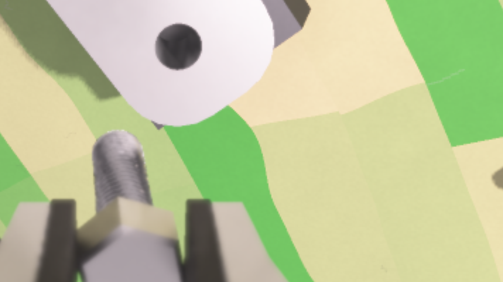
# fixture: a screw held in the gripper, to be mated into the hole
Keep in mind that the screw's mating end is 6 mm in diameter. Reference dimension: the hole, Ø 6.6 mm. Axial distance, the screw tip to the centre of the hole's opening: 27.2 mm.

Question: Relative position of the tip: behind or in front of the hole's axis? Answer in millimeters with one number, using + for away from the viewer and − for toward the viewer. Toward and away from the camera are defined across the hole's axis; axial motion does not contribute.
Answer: 3.9
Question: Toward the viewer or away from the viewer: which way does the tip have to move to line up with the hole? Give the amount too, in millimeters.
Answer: 3.9 mm toward
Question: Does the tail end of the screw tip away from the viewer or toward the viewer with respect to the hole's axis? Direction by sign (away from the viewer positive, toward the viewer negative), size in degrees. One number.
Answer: 3
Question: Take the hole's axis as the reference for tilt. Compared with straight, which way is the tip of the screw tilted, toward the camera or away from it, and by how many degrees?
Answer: Toward the camera, 3°
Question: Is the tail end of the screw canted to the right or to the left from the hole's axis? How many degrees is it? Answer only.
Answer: 4° right
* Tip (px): (117, 152)
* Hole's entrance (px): (178, 47)
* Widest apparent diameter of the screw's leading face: 50 px
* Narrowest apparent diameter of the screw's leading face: 46 px
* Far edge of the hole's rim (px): (179, 70)
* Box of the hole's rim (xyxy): [154, 23, 202, 70]
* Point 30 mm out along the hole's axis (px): (190, 124)
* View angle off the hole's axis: 16°
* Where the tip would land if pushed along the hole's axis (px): (120, 78)
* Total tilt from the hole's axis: 5°
